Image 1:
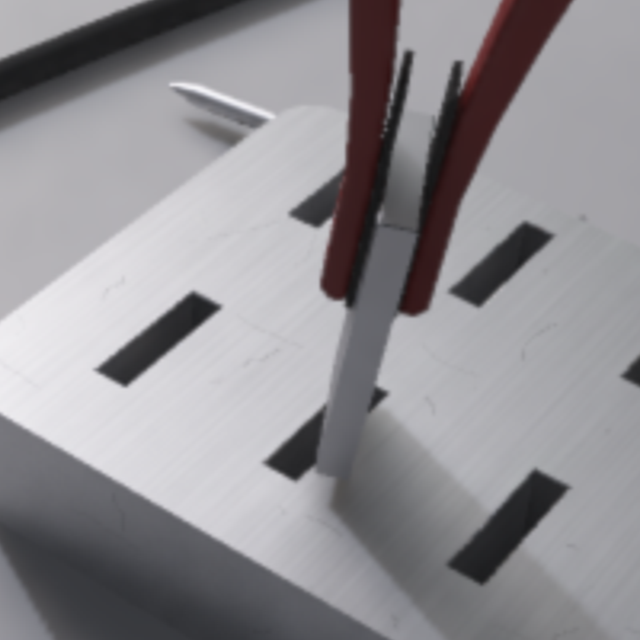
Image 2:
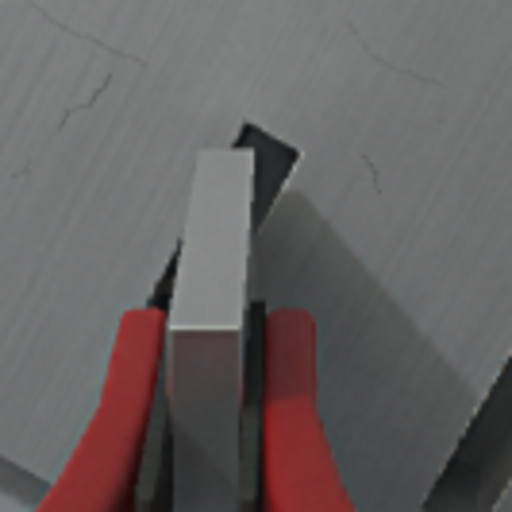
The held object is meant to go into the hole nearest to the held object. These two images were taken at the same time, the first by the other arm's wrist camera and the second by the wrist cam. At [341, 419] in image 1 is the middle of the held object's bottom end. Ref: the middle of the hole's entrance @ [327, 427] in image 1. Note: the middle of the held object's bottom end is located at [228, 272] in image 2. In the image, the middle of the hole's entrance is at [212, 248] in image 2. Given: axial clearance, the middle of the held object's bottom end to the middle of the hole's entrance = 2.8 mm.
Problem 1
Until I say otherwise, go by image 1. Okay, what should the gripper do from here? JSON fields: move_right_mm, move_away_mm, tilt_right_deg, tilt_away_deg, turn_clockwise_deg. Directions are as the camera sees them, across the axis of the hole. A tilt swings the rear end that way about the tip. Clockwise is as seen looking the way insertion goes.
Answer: {"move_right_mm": -1.6, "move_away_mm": 1.2, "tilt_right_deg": -6, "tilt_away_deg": 4, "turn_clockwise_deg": 28}
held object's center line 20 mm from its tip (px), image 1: [371, 305]
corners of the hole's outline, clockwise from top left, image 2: [245, 122], [300, 153], [180, 372], [126, 341]
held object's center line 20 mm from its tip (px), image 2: [219, 362]
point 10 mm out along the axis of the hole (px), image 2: [191, 278]
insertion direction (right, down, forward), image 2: [0.11, -0.15, 0.98]
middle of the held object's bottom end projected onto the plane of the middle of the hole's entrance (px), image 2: [233, 263]
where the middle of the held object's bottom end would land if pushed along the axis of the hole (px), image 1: [339, 435]
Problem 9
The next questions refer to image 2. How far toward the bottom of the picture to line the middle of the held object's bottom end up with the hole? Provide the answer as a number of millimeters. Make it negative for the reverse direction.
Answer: -1.1
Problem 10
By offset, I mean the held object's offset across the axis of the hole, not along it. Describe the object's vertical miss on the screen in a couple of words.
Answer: Too far down
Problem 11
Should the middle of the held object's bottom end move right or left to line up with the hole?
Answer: left
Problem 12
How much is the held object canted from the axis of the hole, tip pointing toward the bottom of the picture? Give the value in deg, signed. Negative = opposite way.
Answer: -4.1
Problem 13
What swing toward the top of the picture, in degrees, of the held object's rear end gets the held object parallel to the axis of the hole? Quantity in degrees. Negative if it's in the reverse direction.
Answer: +4.1
